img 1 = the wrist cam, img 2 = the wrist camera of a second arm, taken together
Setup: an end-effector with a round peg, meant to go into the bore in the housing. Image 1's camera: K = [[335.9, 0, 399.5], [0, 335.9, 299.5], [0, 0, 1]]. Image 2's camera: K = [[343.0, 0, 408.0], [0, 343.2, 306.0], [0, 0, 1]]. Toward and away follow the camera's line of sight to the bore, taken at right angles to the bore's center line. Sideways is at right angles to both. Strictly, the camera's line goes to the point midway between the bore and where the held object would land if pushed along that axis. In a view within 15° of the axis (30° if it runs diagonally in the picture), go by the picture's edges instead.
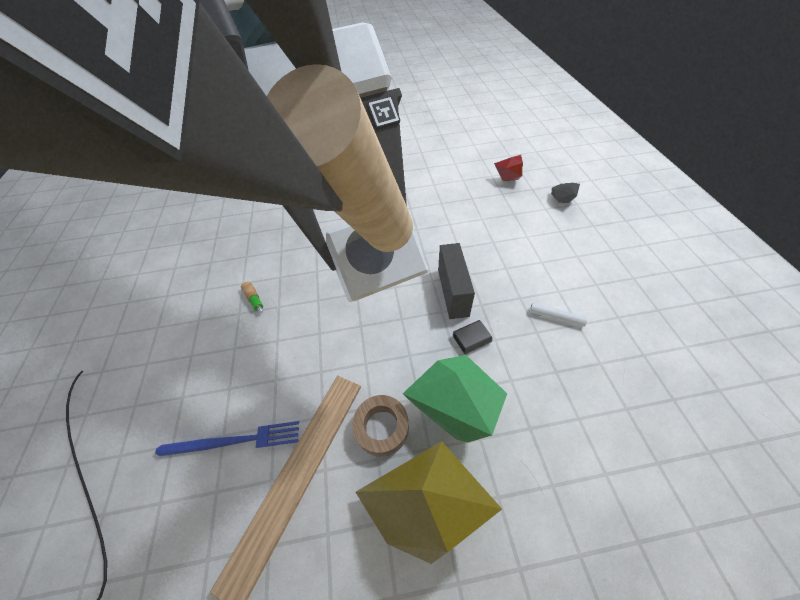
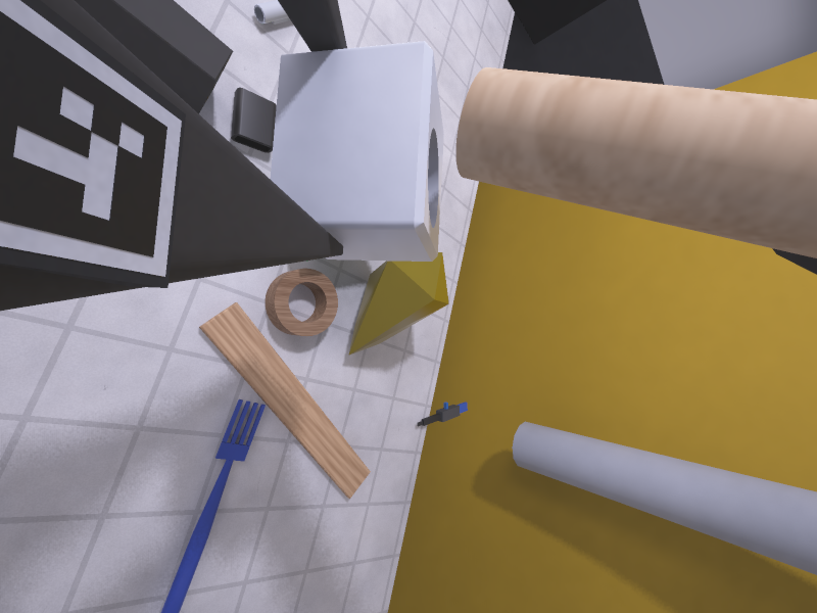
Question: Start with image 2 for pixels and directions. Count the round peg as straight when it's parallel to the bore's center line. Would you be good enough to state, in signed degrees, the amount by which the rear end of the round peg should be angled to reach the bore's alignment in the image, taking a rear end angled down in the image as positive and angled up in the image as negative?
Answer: -11.5°
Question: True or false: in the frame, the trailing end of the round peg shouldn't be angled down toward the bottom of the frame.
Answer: True
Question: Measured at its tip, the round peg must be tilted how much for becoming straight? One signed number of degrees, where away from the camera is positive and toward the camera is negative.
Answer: -18.4°
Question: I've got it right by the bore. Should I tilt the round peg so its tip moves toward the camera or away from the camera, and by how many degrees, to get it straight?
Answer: Tip toward the camera, 18.4°
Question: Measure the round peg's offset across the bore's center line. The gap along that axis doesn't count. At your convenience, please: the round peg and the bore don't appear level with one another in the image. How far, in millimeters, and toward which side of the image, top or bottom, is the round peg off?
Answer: Toward the top, 13.8 mm
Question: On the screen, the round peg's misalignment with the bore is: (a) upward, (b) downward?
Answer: (a) upward
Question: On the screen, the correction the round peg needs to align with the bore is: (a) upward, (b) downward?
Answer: (b) downward
